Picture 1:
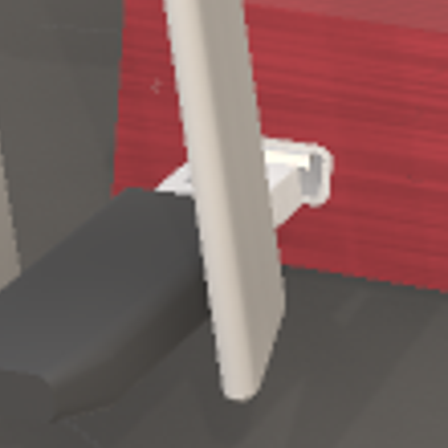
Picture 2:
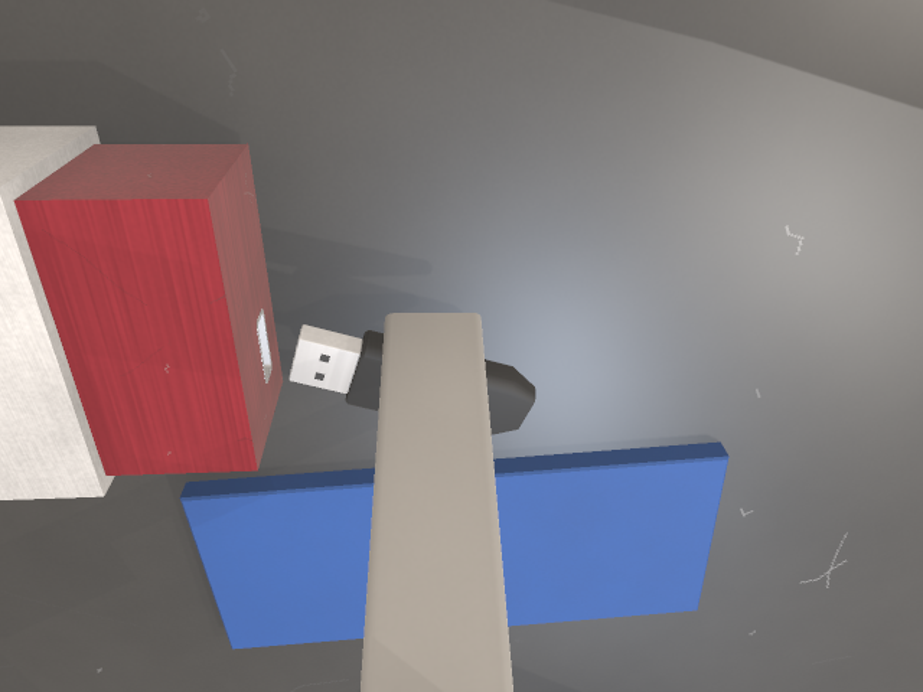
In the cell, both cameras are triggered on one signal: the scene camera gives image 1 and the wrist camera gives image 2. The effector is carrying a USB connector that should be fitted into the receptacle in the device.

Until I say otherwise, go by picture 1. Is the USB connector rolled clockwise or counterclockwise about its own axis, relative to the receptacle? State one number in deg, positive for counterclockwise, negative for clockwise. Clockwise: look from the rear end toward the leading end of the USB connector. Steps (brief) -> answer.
Across its leading end, its midline runs from (247, 158) to (252, 198)
Matched to the receptacle, that would run from (251, 159) to (248, 197)
So it's rolled about 12° counterclockwise
Final answer: 12

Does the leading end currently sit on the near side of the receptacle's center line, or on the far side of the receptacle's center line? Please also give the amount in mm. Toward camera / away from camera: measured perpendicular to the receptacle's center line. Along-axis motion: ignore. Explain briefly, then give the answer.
Picture 1: leading end at (249, 178), receptacle at (262, 166)
Picture 2: leading end at (295, 352), receptacle at (264, 346)
Let g be the gap along the axis, d the offset away from picture 1's camera, and s the offset to the right in picture 1
s ≈ -0.8 mm
In picture 1 it looks 1.6 mm out along the axis: 0.5 g + 0.87 d = 1.6
In picture 2 it looks 5.8 mm out along the axis: 0.98 g + 0.21 d - 0.07 s = 5.8
Solving: g = 6.2 mm, d = -1.7 mm
Final answer: 1.7 mm to the near side

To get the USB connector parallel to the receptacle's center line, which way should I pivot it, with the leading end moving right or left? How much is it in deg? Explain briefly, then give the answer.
Leading end at (249, 178)
30 mm back along its center line: (104, 304)
If it were straight, that would be at (195, 330)
The difference has a component of 94.4 px left
At about 10.55 px/mm, that's 94.4 / 10.55 = 8.9 mm
Its rear end leans asin(8.9 / 30) = 17° that way, so its leading end points right
Final answer: 17° left

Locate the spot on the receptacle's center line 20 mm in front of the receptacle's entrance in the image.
(228, 262)

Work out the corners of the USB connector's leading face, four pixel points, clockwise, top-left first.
(196, 152), (299, 164), (303, 205), (201, 192)

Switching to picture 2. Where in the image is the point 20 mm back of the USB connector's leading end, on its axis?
(393, 376)

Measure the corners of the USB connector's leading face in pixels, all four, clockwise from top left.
(302, 323), (292, 365), (288, 381), (298, 338)

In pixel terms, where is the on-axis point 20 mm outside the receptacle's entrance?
(366, 344)

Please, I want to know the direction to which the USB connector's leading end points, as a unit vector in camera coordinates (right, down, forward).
[-0.95, -0.24, -0.21]

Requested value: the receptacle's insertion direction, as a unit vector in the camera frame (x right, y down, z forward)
[-1.00, 0.02, -0.06]

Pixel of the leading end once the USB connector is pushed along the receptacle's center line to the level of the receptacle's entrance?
(262, 353)

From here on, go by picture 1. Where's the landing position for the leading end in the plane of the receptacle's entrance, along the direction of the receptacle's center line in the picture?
(259, 150)

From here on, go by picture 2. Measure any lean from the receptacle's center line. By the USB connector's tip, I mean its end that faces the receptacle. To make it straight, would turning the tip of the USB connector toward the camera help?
No

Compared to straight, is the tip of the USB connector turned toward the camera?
Yes
